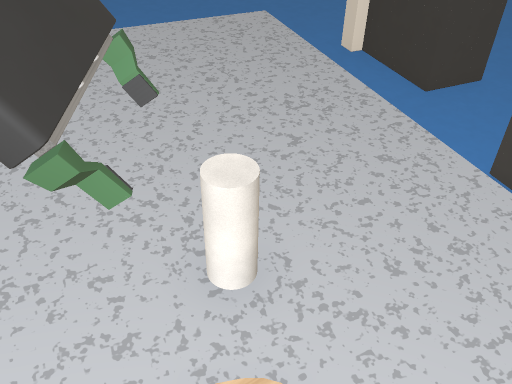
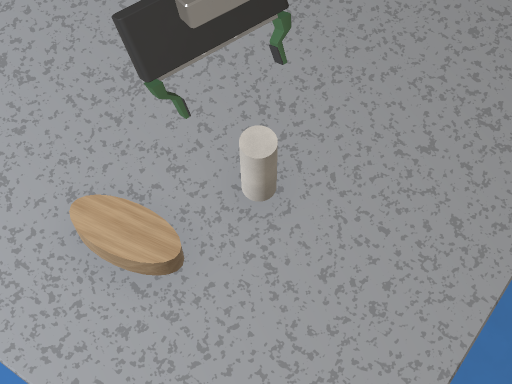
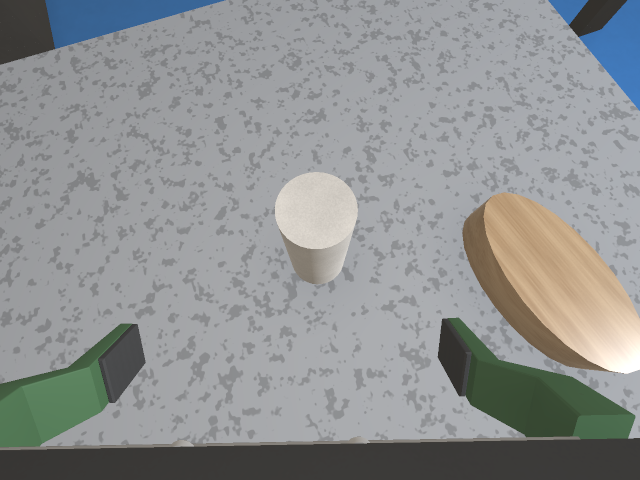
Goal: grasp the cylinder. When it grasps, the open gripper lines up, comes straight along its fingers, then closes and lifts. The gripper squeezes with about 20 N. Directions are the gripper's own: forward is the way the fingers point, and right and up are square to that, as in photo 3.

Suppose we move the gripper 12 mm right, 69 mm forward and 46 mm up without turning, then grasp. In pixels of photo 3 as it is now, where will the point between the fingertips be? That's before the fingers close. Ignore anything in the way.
(320, 179)

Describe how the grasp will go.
It's held firmly, and lifts cleanly.
